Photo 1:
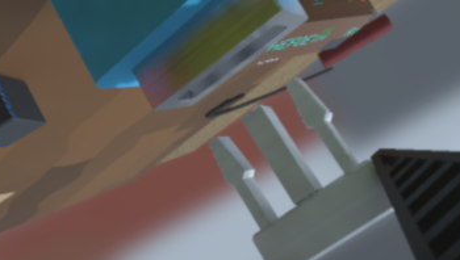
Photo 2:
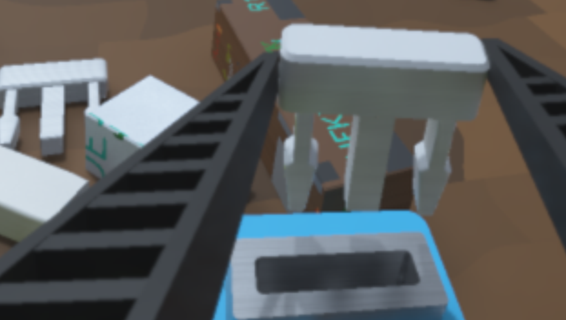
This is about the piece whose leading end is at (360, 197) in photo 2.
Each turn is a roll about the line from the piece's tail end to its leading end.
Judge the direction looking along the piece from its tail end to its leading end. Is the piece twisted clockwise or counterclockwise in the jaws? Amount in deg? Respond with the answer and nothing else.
3 degrees counterclockwise
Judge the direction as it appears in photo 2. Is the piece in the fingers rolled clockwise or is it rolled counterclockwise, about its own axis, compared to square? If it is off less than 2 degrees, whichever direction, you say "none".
Counterclockwise
